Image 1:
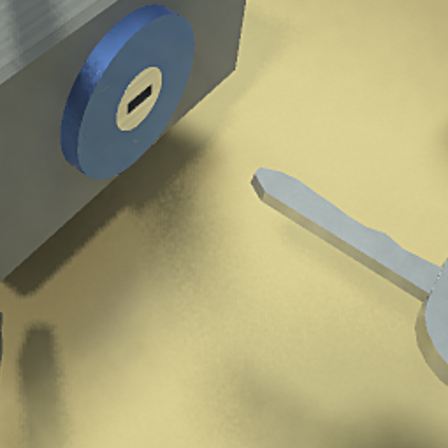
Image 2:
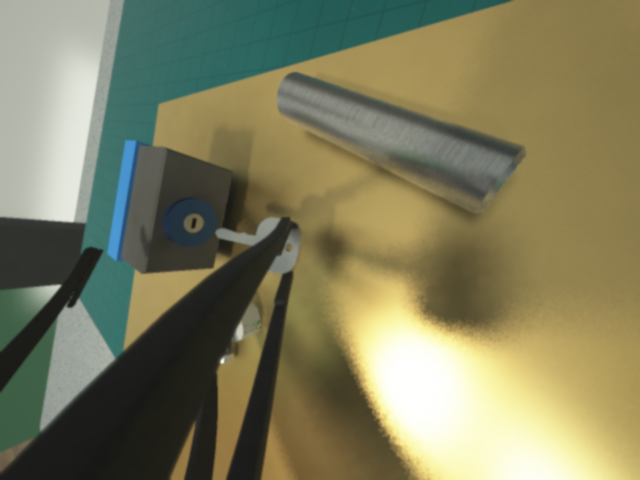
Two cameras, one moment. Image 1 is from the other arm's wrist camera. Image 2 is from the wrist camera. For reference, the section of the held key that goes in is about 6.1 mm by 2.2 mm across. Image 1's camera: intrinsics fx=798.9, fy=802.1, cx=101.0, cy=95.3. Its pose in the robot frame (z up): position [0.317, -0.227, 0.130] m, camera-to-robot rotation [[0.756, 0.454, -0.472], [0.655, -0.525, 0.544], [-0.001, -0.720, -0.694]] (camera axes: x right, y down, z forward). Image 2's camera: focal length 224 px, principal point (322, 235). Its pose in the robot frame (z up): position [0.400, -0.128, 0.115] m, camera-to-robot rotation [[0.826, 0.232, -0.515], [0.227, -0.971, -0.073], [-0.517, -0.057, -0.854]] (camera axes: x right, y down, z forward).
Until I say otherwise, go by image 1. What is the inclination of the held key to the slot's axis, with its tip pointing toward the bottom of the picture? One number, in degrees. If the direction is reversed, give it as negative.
-1
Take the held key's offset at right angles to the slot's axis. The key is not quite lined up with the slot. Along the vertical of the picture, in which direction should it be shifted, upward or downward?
Upward
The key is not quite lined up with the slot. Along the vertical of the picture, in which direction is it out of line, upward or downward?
Downward
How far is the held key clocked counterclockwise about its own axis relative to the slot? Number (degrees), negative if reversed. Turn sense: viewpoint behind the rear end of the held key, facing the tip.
-6
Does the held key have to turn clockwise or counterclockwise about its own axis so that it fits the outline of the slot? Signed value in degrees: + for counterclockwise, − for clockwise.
6
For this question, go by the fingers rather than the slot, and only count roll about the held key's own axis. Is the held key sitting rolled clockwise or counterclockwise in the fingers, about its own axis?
Clockwise
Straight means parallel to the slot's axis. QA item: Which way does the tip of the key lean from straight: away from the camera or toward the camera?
The tip leans 9° toward the camera.
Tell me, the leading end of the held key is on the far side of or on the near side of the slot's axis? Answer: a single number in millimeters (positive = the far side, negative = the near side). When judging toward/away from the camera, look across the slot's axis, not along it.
0.8
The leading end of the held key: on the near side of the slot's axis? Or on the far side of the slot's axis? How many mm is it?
0.8 mm to the far side
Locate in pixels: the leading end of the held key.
(255, 174)
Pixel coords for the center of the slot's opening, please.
(139, 99)
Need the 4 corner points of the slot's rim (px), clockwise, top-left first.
(127, 103), (152, 83), (151, 94), (126, 115)
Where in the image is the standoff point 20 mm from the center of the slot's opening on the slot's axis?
(238, 157)
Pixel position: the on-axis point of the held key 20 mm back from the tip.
(372, 246)
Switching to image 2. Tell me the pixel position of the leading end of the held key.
(217, 232)
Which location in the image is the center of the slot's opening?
(193, 223)
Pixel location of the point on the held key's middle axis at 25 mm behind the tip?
(250, 239)
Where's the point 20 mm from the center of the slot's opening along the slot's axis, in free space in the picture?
(211, 230)
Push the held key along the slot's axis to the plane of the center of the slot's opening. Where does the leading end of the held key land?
(195, 223)
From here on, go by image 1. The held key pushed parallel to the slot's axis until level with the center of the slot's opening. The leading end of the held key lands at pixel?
(138, 105)
